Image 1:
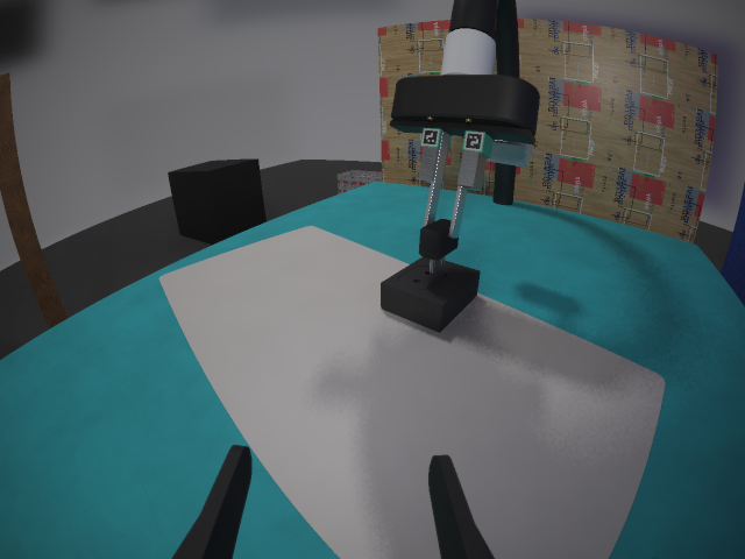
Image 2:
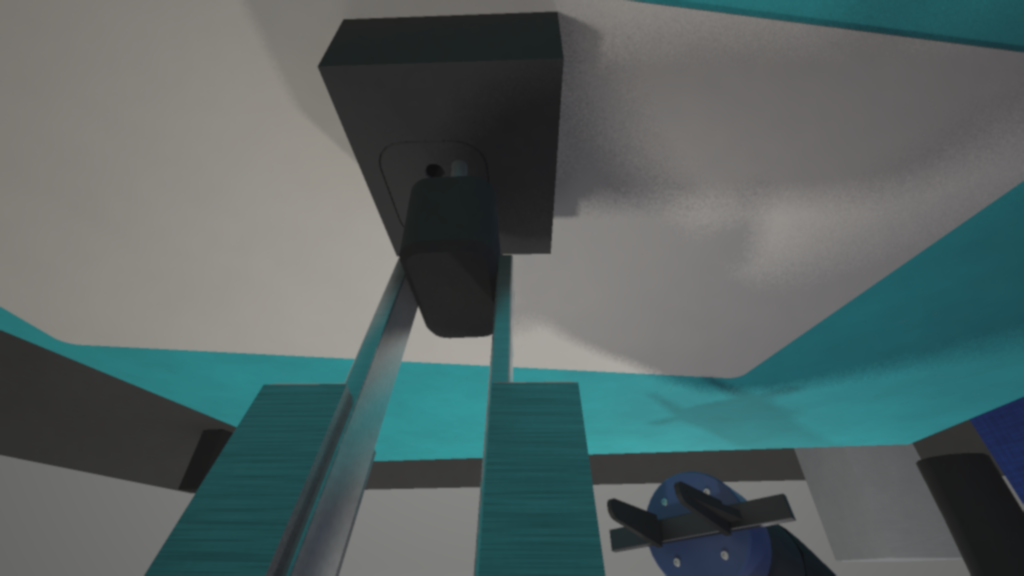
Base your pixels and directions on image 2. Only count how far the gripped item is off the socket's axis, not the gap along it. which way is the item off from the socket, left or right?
right
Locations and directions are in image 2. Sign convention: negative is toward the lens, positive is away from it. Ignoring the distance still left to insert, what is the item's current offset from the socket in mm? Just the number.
-10.3
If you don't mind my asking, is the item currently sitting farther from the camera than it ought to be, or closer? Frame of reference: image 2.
closer
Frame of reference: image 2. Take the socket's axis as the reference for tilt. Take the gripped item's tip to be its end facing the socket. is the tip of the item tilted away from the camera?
yes
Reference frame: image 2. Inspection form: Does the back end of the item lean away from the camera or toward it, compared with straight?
The back end leans 2° toward the camera.
